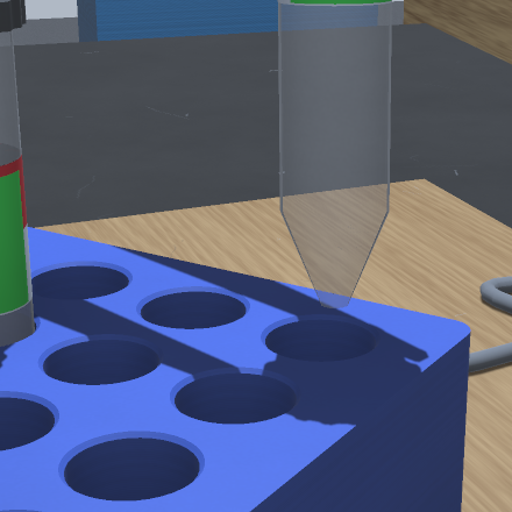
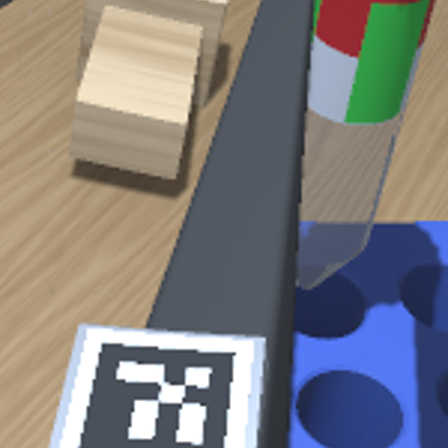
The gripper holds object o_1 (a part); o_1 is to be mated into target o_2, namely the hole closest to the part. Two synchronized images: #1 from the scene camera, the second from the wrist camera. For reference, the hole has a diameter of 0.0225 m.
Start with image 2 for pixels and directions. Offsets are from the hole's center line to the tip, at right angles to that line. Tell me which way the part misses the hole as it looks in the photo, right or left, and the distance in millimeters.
Left, 4.1 millimeters
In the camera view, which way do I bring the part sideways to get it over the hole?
To the right
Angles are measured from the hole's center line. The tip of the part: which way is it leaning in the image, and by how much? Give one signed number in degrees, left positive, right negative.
-3°
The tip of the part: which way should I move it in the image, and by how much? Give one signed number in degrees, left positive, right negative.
3°
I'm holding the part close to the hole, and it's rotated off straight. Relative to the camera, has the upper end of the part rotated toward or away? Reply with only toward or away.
toward
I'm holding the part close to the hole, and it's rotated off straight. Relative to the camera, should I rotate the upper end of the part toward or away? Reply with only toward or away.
away
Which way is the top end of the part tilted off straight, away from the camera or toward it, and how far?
Toward the camera, 5 degrees
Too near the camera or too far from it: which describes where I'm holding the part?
Too near the camera.
